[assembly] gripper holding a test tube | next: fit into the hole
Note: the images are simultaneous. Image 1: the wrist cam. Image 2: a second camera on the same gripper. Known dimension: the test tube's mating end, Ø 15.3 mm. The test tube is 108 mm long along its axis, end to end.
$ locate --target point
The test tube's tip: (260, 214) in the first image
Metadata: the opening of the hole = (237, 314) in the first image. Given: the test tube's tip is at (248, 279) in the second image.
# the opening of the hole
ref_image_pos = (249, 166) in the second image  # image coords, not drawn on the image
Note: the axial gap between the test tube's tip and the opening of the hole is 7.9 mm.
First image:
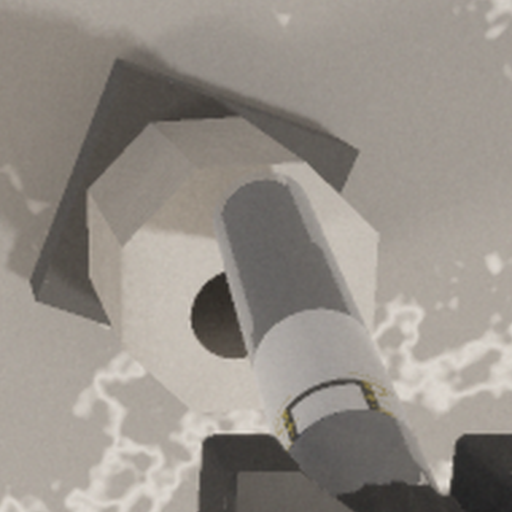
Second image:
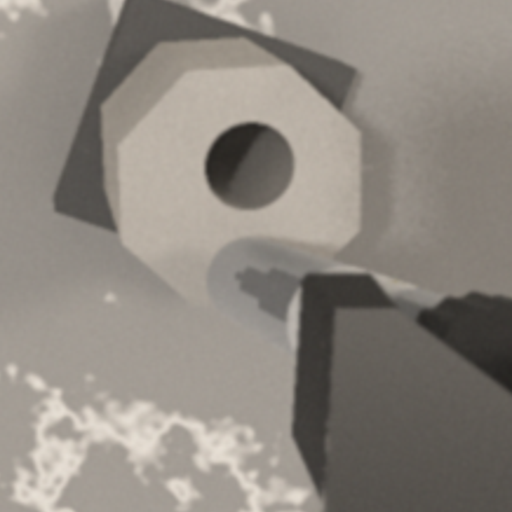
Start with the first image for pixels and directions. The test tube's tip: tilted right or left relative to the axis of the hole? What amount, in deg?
Right, 4 degrees
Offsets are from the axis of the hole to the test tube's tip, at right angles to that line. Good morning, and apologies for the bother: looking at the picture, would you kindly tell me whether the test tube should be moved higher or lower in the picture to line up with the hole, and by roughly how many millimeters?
Lower, by 18.6 mm
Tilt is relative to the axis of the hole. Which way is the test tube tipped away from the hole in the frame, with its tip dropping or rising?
rising
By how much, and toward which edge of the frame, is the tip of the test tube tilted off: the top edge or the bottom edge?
9° toward the top edge
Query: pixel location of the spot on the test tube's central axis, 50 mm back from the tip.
(310, 351)
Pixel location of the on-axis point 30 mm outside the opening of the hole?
(279, 368)
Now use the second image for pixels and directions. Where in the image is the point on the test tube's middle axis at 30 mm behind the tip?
(295, 300)
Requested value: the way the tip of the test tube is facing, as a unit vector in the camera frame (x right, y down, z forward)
[-0.07, -0.11, 0.99]
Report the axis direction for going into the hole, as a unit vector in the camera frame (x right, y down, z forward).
[0.00, -0.26, 0.96]
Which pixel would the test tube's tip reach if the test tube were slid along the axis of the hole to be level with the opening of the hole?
(241, 268)
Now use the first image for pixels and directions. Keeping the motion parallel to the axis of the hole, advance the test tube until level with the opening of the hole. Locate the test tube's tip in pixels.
(250, 204)
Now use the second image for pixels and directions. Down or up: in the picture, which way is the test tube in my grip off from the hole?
down
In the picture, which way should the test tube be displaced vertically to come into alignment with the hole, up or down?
Up
